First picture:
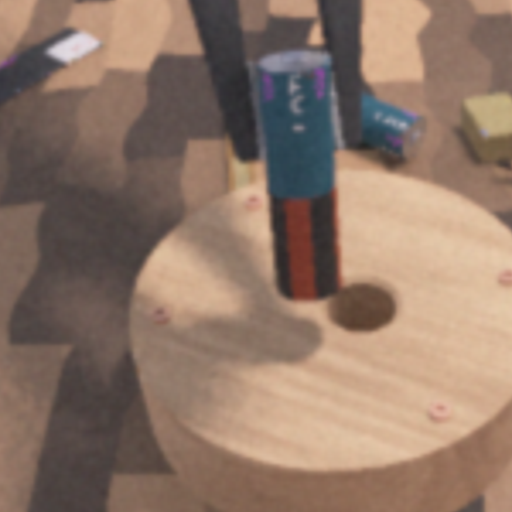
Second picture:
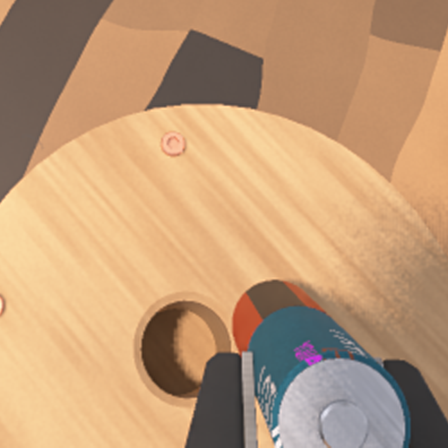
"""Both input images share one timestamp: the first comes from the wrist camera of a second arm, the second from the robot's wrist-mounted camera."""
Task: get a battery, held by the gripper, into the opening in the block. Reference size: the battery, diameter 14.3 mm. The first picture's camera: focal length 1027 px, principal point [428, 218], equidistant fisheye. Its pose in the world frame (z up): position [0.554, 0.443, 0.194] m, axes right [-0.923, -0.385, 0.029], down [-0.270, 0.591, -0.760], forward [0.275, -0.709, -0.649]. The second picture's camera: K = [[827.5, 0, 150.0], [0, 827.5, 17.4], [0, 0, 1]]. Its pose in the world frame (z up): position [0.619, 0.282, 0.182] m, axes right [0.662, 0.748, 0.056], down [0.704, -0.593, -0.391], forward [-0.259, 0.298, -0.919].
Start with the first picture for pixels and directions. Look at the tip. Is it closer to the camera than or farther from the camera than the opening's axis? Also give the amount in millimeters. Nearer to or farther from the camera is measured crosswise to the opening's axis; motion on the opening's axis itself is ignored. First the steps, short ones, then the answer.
Tip at [309, 286], opening at [361, 303]
Gap along the axis ≈ 13.2 mm
Pushed straight in, it lands at [312, 329]
Its miss has a component of 24.2 px closer to the camera
Scale that way ≈ 3.2 px/mm
Offset = 24.2 / 3.2 = 7.6 mm
Answer: Closer, 7.6 mm

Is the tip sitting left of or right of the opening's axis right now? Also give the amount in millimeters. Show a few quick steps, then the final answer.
Tip at [309, 286], opening at [361, 303]
Gap along the axis ≈ 13.2 mm
Pushed straight in, it lands at [312, 329]
Its miss has a component of 49.9 px left
Scale that way ≈ 4.45 px/mm
Offset = 49.9 / 4.45 = 11.2 mm
Answer: Left, 11.2 mm

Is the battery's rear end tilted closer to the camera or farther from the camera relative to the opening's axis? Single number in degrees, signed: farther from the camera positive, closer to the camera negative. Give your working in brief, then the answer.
Tip at [309, 286]
50 mm back along its center line: [293, 61]
If it were straight, that would be at [297, 89]
The difference has a component of 35.1 px farther from the camera
At about 2.86 px/mm, that's 35.1 / 2.86 = 12.3 mm
Its rear end leans asin(12.3 / 50) = 14° that way, so its tip points closer to the camera
Answer: +14

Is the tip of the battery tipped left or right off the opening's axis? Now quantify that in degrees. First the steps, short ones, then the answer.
Tip at [309, 286]
50 mm back along its center line: [293, 61]
If it were straight, that would be at [297, 89]
The difference has a component of 4.6 px left
At about 5.33 px/mm, that's 4.6 / 5.33 = 0.9 mm
Its rear end leans asin(0.9 / 50) = 1° that way, so its tip points right
Answer: Right, 1°

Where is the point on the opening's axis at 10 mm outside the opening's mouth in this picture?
[360, 271]

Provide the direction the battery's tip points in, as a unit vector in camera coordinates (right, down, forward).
[0.01, 0.90, 0.45]

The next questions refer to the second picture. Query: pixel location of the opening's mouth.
[187, 348]

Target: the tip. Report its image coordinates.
[275, 325]

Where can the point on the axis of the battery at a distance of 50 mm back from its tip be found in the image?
[341, 424]

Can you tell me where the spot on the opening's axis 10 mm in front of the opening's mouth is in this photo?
[193, 346]

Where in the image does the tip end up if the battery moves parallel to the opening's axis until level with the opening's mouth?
[261, 328]

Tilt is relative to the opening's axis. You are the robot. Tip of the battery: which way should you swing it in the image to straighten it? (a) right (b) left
b

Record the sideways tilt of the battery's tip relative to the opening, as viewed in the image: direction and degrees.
Right, 4°

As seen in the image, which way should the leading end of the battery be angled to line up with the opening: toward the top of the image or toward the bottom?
bottom

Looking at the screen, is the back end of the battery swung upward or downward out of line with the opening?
downward
